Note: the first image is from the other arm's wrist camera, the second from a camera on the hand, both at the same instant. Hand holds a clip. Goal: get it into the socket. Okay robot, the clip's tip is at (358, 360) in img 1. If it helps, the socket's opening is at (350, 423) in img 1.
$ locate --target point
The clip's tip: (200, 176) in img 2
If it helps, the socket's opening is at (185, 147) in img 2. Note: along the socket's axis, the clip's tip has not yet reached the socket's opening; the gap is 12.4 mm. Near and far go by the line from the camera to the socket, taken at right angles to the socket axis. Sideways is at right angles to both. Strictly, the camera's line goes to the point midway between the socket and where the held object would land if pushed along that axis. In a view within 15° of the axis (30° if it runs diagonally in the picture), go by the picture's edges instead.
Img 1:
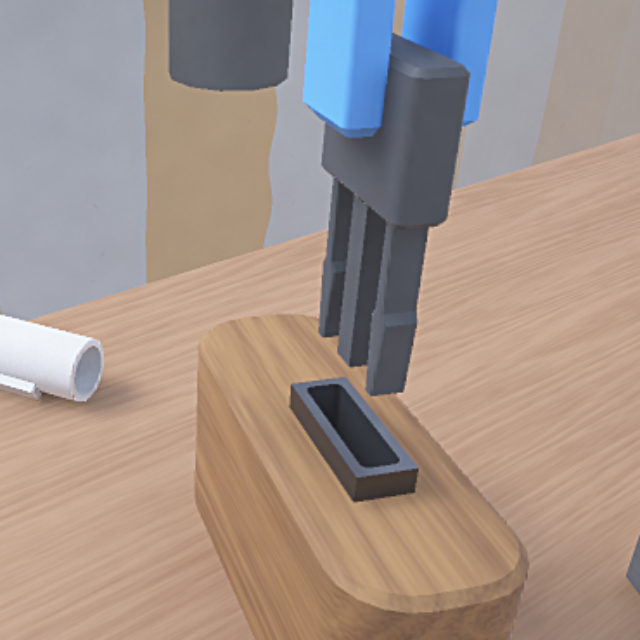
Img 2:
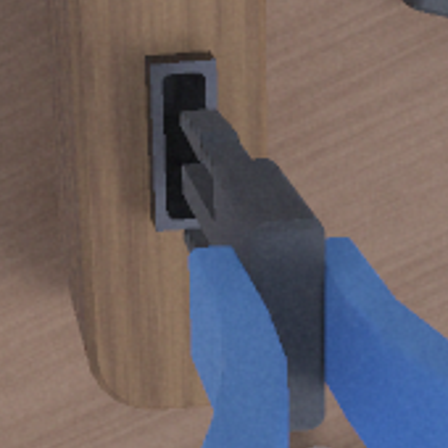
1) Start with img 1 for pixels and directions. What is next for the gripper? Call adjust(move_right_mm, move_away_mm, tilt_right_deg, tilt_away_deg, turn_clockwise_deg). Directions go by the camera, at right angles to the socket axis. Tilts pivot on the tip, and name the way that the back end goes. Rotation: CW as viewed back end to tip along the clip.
adjust(-0.1, -0.4, 0, 0, 0)
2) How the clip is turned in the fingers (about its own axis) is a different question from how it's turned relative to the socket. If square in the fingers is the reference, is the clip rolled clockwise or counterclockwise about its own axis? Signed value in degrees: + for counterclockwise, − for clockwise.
0
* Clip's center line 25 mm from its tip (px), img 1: (376, 219)
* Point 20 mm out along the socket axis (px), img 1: (363, 320)
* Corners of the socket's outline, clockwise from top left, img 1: (304, 387), (340, 382), (403, 463), (362, 469)
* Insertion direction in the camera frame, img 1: [-0.01, 0.86, 0.51]
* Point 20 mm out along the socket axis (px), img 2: (212, 193)
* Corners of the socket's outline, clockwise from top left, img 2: (162, 74), (205, 71), (209, 217), (167, 220)
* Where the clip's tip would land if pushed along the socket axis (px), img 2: (184, 149)
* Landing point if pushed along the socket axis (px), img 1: (351, 421)
